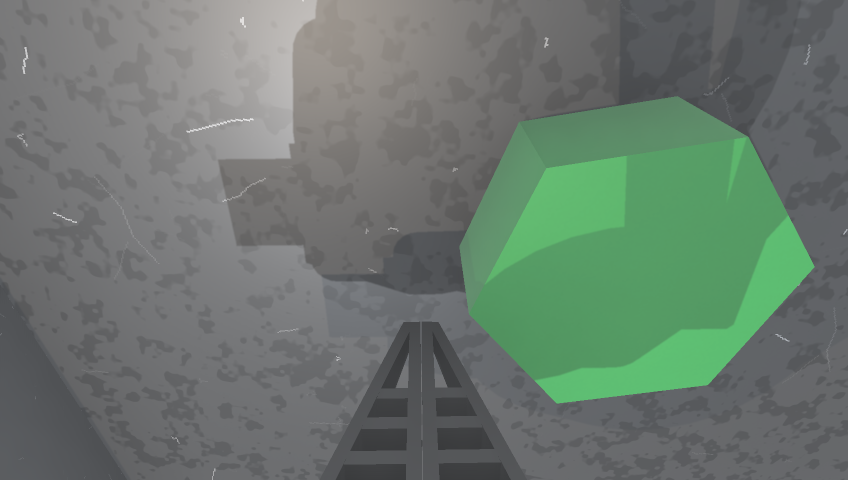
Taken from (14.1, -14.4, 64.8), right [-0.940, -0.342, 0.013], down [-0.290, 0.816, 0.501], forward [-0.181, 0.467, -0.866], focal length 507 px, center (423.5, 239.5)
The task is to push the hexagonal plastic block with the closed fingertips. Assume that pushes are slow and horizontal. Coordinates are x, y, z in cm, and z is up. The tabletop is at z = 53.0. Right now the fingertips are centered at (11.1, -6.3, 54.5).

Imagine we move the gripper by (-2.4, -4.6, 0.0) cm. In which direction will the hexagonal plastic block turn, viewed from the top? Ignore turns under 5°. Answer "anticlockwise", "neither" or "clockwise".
clockwise

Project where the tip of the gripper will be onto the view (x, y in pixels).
(588, 207)

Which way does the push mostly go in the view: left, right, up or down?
right
